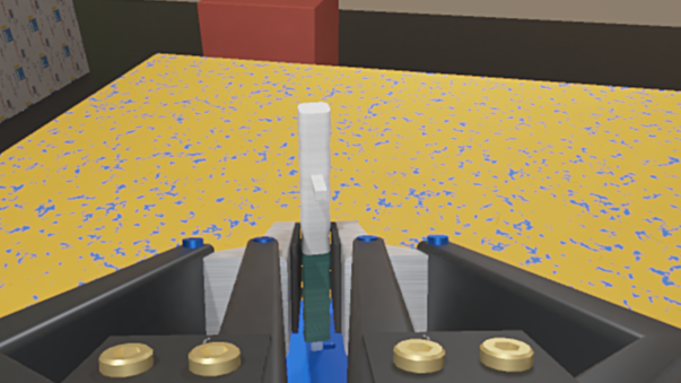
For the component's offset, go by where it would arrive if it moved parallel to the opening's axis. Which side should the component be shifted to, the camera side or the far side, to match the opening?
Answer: The far side, 1.0 mm.
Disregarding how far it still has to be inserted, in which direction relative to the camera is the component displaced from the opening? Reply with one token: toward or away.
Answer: toward
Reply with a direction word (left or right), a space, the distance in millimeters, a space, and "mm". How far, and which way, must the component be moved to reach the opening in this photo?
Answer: right 4.1 mm
